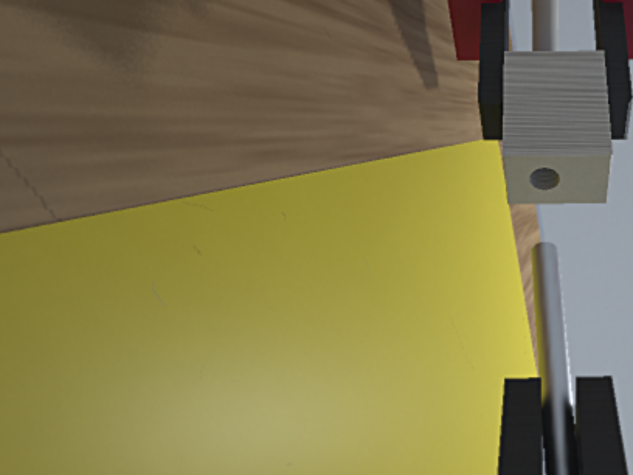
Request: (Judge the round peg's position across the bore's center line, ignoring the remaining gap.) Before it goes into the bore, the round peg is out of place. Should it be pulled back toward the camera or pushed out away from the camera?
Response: Pushed out
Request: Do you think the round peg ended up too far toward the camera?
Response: Yes
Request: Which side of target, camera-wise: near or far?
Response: Near.
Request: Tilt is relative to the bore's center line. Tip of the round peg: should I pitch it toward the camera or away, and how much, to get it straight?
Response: Toward, 6°
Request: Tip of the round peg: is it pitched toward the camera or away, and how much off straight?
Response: Away, 6°
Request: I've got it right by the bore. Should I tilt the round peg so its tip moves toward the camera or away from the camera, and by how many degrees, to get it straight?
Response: Tip toward the camera, 6°
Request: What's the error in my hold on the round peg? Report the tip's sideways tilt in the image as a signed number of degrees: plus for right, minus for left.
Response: -2°
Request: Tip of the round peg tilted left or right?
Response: Left
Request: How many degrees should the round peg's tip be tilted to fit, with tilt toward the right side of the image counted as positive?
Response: 2°
